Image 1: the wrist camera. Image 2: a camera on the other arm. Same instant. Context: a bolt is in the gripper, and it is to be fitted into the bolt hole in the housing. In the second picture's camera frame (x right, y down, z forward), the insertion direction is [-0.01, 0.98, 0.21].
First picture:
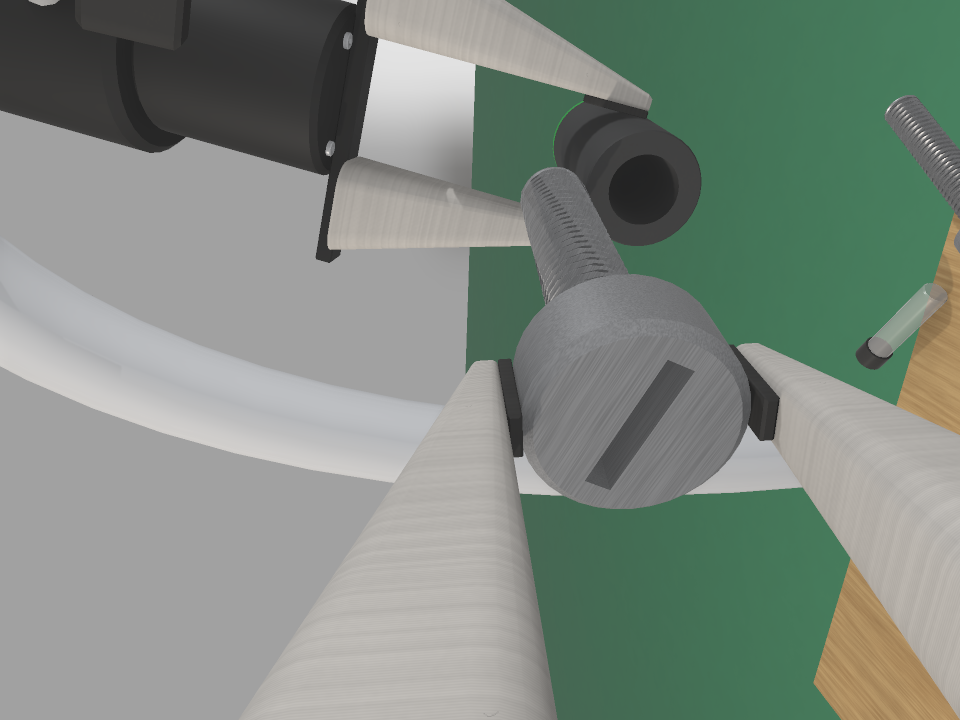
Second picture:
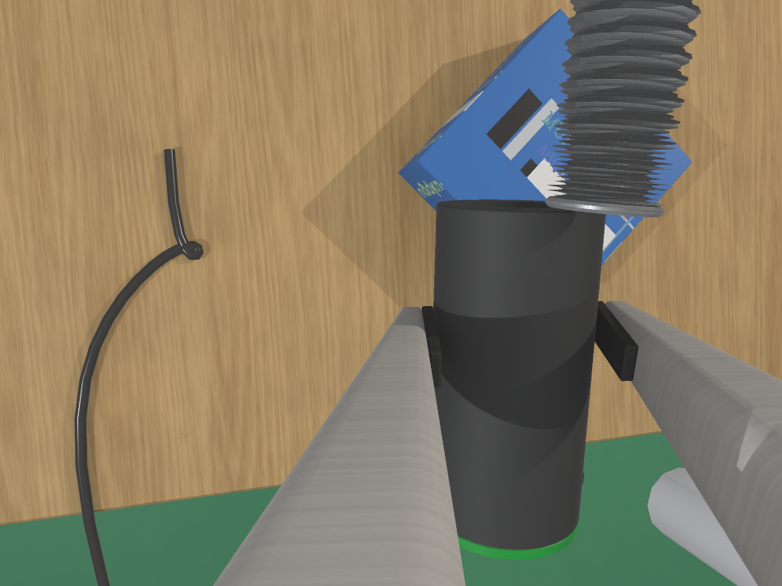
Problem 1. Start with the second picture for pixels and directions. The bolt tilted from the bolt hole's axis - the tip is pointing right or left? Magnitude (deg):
4° left

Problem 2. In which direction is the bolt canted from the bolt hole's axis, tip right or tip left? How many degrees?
4° left

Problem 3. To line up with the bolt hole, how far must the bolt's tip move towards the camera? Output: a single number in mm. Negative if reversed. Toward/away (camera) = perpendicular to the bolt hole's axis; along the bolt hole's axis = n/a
-22.9

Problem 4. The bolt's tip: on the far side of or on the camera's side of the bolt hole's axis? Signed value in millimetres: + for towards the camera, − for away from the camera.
22.9

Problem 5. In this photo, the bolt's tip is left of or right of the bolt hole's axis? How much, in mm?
15.3 mm right
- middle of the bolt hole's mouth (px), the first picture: (643, 190)
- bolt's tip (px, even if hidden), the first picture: (553, 198)
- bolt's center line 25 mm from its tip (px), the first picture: (563, 227)
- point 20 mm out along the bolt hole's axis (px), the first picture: (661, 208)
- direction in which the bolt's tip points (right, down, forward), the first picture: [-0.03, -0.51, 0.86]
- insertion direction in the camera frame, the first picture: [-0.05, -0.45, 0.89]
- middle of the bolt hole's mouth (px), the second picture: (519, 204)
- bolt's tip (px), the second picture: (602, 211)
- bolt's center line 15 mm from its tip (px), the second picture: (616, 120)
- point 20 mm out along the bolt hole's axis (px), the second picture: (524, 106)
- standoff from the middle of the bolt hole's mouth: 0.7 mm
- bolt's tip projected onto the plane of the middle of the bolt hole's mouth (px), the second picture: (601, 215)
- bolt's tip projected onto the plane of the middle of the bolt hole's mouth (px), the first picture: (552, 197)

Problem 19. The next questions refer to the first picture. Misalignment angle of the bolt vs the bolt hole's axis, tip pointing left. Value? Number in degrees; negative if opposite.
-1
